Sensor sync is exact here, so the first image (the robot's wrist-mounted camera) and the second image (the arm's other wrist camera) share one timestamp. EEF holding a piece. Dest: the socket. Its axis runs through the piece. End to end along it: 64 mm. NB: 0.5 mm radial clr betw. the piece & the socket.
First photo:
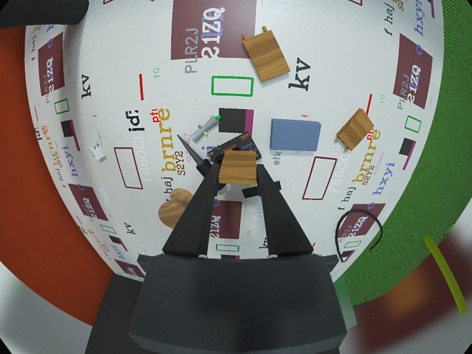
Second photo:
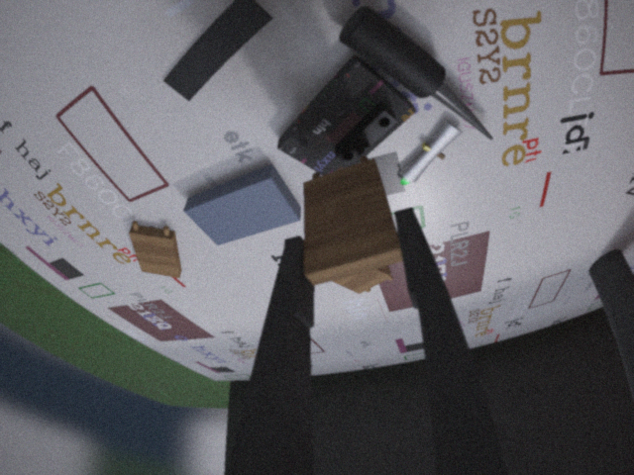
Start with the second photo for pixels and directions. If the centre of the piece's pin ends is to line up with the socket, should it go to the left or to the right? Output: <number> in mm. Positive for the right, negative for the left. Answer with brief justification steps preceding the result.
Tip at [339, 166], socket at [365, 139]
Gap along the axis ≈ 0.8 mm
Pushed straight in, it lands at [339, 165]
Its miss has a component of 29.8 px to the left
Scale that way ≈ 2.0 px/mm
Offset = 29.8 / 2.0 = 14.9 mm
Answer: 14.9
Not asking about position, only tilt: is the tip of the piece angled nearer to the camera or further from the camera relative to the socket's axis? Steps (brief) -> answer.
Tip at [339, 166]
50 mm back along its center line: [350, 239]
If it were straight, that would be at [347, 243]
The difference has a component of 3.3 px nearer to the camera
At about 1.54 px/mm, that's 3.3 / 1.54 = 2.1 mm
Its back end leans asin(2.1 / 50) = 2° that way, so its tip points further from the camera
Answer: further
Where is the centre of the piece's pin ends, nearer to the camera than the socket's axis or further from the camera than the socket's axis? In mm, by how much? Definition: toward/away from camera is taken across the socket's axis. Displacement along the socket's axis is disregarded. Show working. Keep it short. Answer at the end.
The second photo: tip at [339, 166], socket at [365, 139]
The first photo: tip at [240, 150], socket at [227, 157]
Let g be the gap along the axis, d the offset away from the second photo's camera, and s the offset to the right in the second photo
s ≈ -14.9 mm
In the second photo it looks 10.7 mm out along the axis: 0.56 g + 0.82 d + 0.07 s = 10.7
In the first photo it looks -11.6 mm out along the axis: 0.46 g - 0.89 d - 0.01 s = -11.6
Solving: g = 0.9 mm, d = 13.7 mm
Answer: 13.7 mm further
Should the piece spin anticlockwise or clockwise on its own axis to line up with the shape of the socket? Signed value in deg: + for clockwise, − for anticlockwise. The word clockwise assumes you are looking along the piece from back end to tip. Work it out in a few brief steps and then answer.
Across its tip, its midline runs from [312, 176] to [367, 157]
Matched to the socket, that would run from [321, 185] to [359, 147]
So it's rolled about 29° clockwise
Answer: -29
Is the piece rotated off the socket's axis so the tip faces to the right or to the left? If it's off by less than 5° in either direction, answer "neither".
neither
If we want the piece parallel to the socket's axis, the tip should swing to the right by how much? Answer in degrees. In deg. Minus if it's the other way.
2
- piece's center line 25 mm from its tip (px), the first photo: [239, 160]
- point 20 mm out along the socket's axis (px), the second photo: [371, 164]
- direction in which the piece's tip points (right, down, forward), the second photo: [-0.04, -0.72, 0.69]
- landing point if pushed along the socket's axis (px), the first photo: [240, 150]
